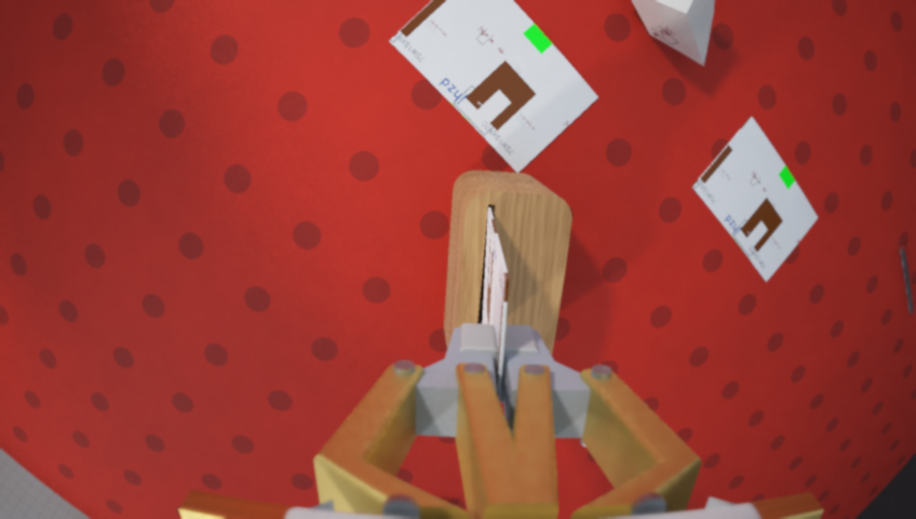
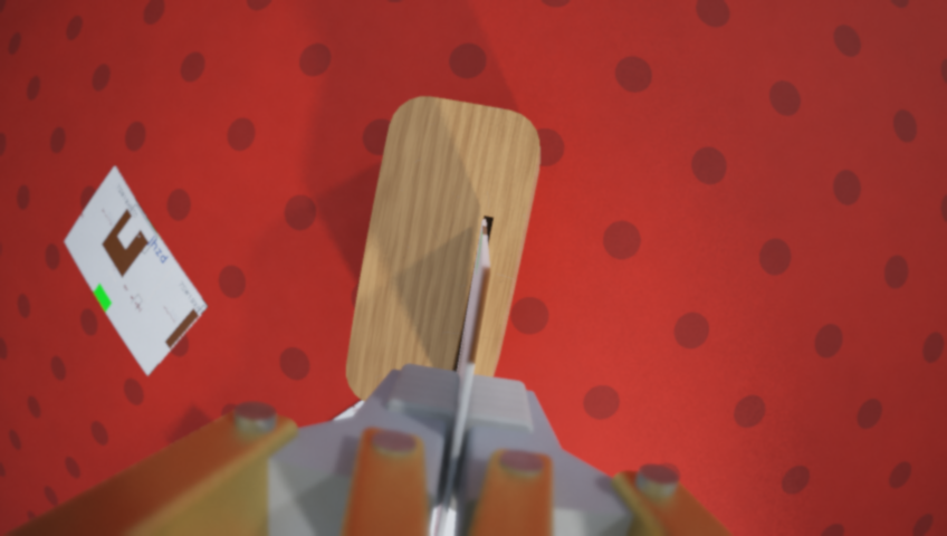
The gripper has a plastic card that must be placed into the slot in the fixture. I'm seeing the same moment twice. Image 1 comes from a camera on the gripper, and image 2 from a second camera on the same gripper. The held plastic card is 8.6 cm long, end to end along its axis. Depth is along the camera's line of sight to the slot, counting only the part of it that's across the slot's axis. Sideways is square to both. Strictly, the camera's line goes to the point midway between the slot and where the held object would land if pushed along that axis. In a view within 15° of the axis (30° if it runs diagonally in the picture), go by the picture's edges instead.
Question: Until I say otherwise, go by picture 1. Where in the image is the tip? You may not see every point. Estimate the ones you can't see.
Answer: x=486, y=275
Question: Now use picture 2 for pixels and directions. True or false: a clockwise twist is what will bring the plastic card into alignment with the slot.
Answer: True
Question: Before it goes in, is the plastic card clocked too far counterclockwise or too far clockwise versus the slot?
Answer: counterclockwise
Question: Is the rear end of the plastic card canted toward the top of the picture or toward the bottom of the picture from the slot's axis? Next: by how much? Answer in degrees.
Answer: down, 4 degrees
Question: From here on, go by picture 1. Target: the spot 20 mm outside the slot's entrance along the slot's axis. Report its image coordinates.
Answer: x=493, y=293
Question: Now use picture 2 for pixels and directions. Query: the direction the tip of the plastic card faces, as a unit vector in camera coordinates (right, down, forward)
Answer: [0.02, -0.16, 0.99]
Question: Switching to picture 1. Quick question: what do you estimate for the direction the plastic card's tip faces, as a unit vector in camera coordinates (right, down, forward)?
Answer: [0.01, -0.28, 0.96]
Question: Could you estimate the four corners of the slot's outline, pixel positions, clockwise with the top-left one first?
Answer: x=488, y=204, x=495, y=204, x=482, y=337, x=476, y=337
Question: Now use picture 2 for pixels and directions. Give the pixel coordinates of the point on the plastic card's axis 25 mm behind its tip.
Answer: x=464, y=343
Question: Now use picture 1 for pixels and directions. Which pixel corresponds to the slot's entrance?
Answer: x=485, y=274
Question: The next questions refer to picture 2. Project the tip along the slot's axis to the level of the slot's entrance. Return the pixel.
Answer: x=468, y=316
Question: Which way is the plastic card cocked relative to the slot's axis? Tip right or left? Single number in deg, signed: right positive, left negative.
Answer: -6
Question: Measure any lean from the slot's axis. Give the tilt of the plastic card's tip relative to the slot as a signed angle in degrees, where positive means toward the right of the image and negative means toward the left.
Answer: -6°
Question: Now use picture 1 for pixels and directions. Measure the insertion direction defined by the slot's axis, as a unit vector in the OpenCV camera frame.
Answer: [-0.10, -0.32, 0.94]
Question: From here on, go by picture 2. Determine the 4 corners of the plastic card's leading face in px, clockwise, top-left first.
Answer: x=481, y=224, x=484, y=224, x=455, y=402, x=452, y=401
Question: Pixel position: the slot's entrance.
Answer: x=468, y=316
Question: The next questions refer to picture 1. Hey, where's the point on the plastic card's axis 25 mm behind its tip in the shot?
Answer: x=488, y=297
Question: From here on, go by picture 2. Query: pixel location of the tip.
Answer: x=467, y=317
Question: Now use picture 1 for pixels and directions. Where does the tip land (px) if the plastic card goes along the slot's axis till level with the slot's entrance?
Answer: x=485, y=274
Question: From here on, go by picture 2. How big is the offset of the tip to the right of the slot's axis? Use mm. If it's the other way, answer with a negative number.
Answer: 0
